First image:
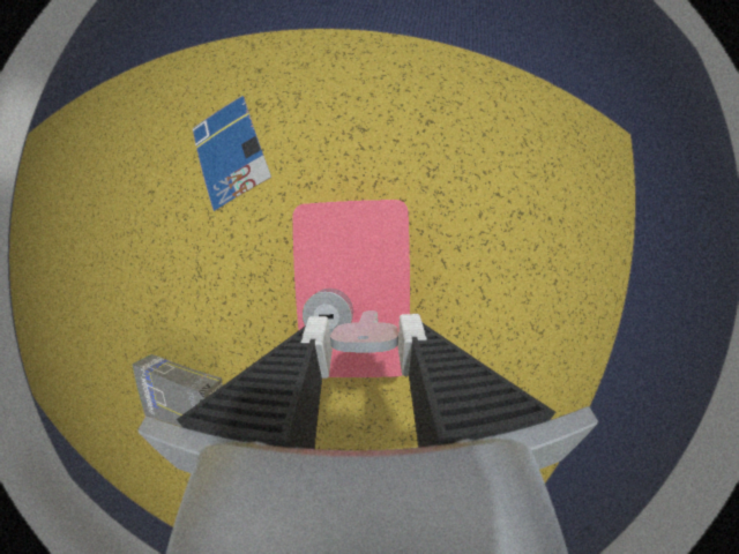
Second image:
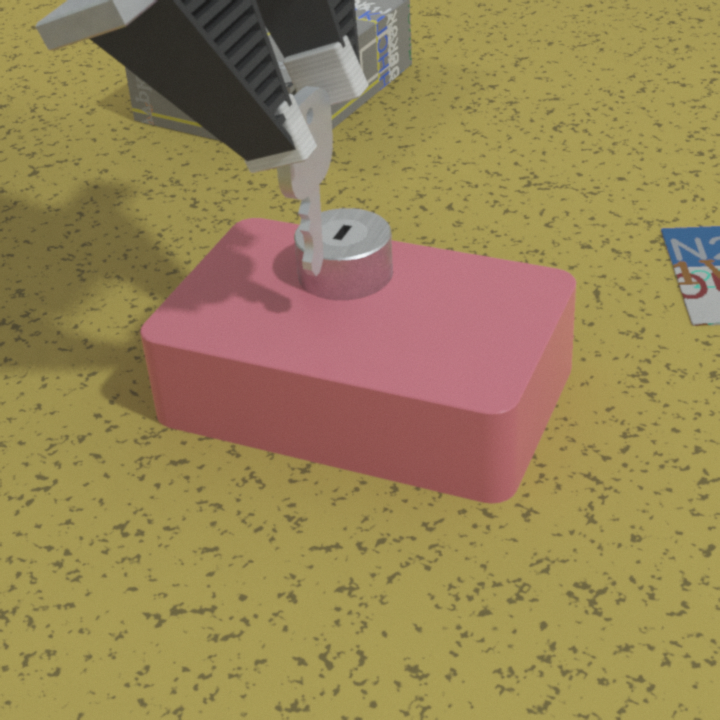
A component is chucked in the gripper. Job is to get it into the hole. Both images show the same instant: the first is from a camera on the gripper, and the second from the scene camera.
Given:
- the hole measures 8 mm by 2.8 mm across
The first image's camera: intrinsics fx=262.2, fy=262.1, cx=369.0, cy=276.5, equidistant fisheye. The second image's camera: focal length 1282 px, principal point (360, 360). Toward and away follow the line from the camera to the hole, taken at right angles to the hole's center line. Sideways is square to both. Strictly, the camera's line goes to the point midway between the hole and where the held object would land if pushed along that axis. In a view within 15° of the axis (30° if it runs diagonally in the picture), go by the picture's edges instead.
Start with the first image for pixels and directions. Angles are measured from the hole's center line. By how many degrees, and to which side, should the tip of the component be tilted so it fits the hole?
2.6° to the left
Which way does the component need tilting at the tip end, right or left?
Left
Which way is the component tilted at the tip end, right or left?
Right
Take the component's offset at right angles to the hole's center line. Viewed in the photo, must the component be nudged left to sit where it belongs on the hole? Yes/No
Yes
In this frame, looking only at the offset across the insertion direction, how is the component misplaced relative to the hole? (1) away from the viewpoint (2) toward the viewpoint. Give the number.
2
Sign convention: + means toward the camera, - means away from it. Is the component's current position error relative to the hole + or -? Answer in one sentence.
The error is +.
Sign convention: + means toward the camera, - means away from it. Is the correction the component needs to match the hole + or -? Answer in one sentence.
The correction is -.
